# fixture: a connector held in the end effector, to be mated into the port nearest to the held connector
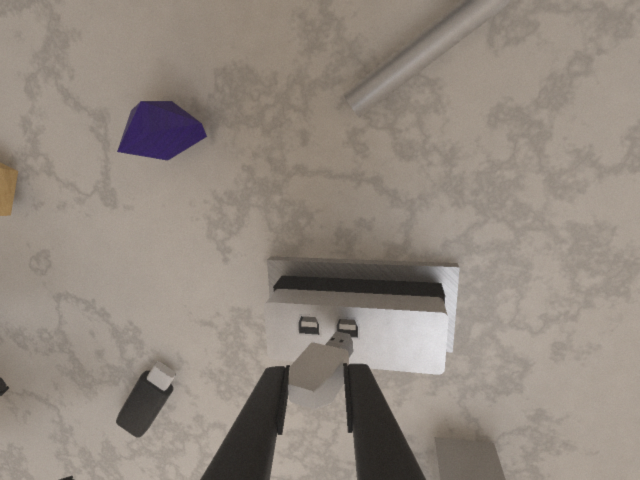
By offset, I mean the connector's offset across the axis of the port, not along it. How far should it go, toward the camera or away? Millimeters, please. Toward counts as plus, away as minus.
+1 mm

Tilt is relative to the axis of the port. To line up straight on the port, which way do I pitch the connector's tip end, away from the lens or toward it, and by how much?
Away from the lens, 5°

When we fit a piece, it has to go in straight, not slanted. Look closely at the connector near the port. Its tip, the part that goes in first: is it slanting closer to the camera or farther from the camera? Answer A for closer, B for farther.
A

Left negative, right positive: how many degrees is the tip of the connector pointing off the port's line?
15°
